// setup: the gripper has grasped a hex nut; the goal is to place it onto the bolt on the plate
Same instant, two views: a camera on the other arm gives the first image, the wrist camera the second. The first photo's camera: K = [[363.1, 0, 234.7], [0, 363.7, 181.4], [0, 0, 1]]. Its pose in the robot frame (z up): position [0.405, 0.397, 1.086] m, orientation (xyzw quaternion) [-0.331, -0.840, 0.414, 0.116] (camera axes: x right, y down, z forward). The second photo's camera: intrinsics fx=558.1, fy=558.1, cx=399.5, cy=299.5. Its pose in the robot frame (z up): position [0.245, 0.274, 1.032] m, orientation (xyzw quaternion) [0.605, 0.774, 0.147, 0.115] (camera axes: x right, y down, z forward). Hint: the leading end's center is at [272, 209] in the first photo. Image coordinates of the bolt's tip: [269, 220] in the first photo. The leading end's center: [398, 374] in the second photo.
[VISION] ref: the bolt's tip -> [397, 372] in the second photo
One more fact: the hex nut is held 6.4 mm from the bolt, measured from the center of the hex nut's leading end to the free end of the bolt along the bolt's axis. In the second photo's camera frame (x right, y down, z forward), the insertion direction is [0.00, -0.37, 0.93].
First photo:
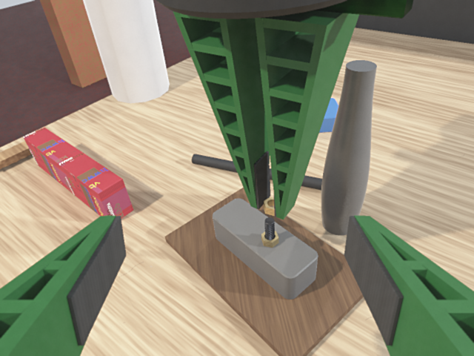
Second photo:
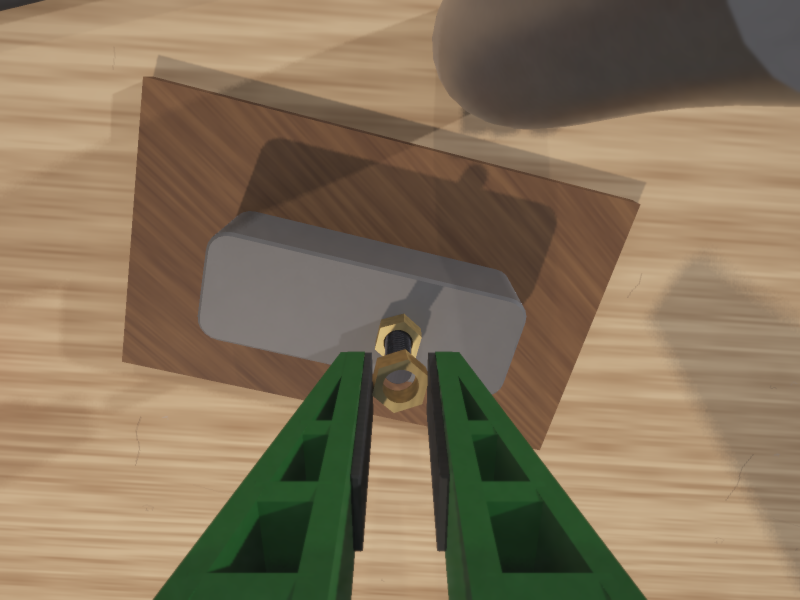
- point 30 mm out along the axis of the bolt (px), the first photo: [268, 181]
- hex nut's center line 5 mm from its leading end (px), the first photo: [272, 203]
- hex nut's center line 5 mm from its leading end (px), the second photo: [400, 386]
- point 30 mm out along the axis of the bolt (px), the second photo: [397, 466]
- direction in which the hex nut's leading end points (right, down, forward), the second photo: [-0.10, -0.30, 0.95]
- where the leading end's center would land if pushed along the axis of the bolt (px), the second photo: [398, 359]
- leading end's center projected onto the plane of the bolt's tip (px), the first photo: [272, 217]
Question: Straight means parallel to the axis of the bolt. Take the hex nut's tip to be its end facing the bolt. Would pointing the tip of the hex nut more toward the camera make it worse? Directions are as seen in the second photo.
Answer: No
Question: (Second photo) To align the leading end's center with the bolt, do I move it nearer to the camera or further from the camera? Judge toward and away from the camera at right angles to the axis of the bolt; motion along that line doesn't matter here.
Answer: further
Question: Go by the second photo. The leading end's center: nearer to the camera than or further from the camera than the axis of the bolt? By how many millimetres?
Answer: 3.0 mm nearer
